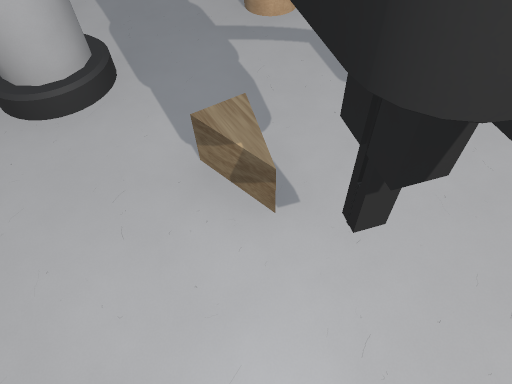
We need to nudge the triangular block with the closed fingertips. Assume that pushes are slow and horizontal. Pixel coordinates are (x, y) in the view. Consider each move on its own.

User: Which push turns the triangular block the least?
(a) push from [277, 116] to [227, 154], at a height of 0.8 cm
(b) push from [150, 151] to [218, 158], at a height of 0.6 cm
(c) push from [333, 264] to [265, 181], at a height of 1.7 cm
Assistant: (c)

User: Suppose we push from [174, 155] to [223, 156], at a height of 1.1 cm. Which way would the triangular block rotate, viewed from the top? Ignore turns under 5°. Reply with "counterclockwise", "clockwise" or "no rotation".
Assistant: clockwise

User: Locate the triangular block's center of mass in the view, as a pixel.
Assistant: [237, 147]

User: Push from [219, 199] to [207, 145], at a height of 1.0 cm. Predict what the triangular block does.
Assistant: It slides, and turns clockwise by about 25° (seen from above).
